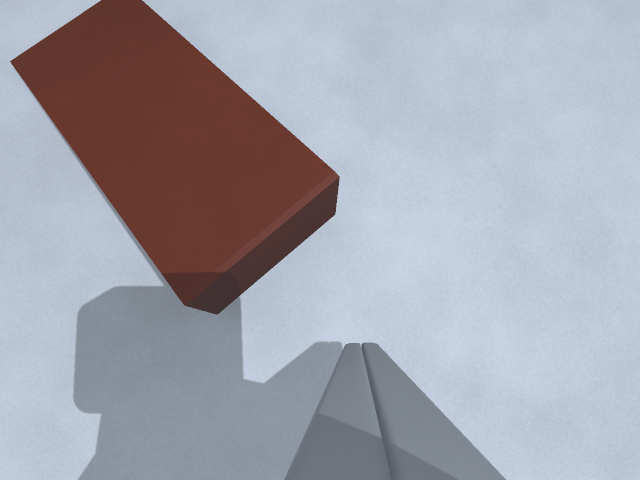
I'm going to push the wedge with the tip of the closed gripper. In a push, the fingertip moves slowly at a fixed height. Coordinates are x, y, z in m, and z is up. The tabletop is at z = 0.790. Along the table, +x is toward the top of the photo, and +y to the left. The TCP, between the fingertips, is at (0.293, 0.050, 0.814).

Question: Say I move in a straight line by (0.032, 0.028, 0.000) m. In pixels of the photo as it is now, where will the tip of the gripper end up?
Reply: (253, 226)

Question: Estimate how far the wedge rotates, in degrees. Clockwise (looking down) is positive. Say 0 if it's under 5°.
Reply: 0
